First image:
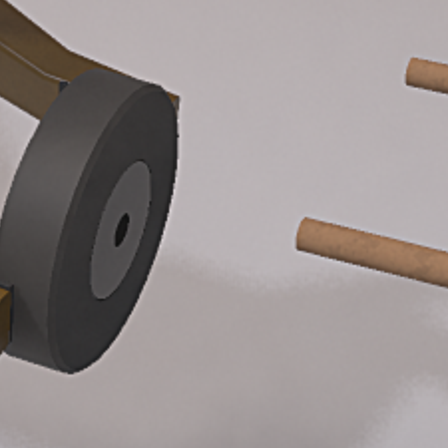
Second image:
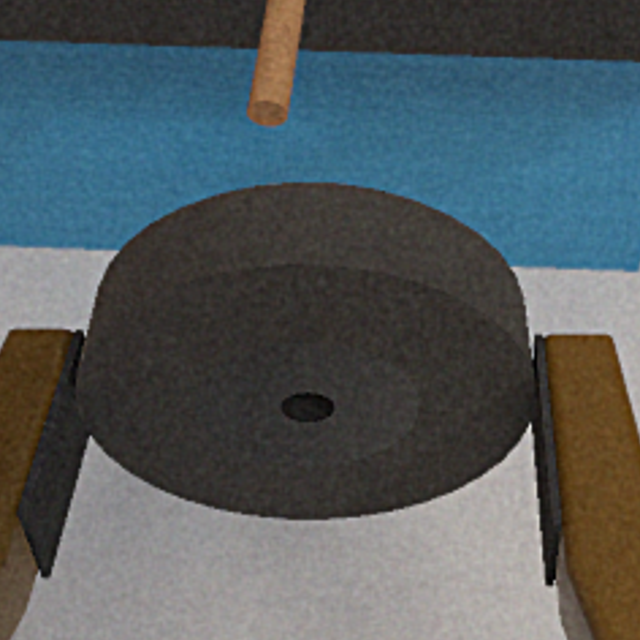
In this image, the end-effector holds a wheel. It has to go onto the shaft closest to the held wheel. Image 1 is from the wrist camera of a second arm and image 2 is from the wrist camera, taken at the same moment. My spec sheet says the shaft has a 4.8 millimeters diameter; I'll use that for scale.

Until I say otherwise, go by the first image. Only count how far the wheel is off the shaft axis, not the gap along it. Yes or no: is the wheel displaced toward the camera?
Yes
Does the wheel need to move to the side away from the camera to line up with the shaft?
Yes
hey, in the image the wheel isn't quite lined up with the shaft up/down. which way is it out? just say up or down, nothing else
down
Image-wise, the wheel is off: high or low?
Low
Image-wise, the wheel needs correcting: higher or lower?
Higher
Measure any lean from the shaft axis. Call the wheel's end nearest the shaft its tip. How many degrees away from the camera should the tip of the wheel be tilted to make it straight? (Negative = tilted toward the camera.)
-7°
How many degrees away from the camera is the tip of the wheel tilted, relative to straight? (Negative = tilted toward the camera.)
7°
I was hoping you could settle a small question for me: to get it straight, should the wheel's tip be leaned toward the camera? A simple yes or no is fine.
Yes
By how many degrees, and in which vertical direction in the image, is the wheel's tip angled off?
2° down
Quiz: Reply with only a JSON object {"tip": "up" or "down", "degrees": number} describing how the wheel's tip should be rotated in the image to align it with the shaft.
{"tip": "up", "degrees": 2}
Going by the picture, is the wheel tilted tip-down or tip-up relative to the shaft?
tip-down
